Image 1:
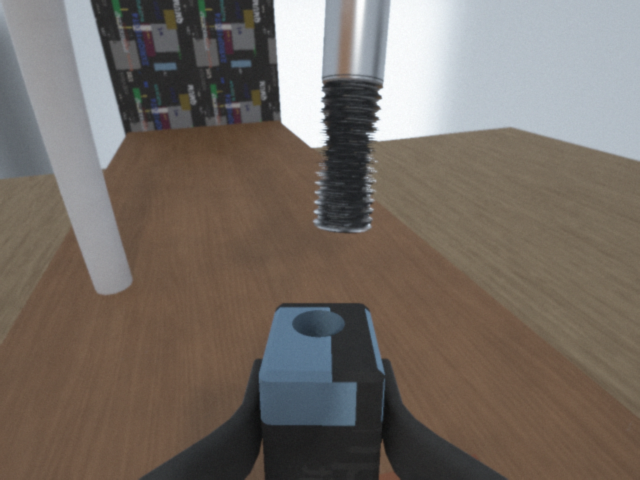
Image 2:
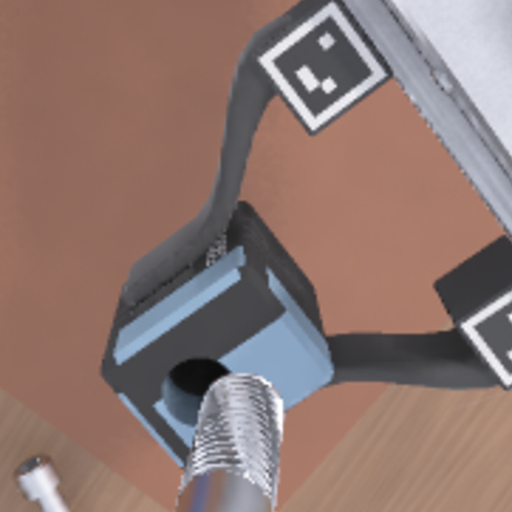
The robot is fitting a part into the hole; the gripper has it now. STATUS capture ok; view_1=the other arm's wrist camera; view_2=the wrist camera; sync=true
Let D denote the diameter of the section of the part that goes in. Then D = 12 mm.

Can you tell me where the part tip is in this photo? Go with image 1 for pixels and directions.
[342, 227]
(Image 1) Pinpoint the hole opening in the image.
[318, 322]
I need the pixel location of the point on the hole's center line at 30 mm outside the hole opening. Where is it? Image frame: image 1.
[318, 208]
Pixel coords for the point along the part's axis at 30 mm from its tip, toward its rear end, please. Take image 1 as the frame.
[353, 67]
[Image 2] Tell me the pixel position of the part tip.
[243, 408]
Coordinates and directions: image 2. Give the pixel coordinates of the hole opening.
[200, 393]
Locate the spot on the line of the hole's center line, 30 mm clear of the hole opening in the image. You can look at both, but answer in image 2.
[195, 483]
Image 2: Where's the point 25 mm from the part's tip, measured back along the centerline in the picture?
[226, 502]
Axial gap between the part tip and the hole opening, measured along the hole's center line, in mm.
28.8 mm
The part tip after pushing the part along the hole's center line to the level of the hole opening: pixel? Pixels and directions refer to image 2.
[241, 331]
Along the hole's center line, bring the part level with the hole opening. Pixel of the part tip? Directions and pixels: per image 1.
[340, 351]
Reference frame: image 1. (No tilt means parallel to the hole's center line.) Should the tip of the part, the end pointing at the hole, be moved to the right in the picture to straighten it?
Yes
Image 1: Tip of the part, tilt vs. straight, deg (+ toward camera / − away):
5°
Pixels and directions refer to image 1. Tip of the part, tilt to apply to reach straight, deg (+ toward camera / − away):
-5°
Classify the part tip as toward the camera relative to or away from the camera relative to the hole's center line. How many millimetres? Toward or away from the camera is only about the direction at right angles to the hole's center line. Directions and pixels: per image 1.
Toward, 12.5 mm
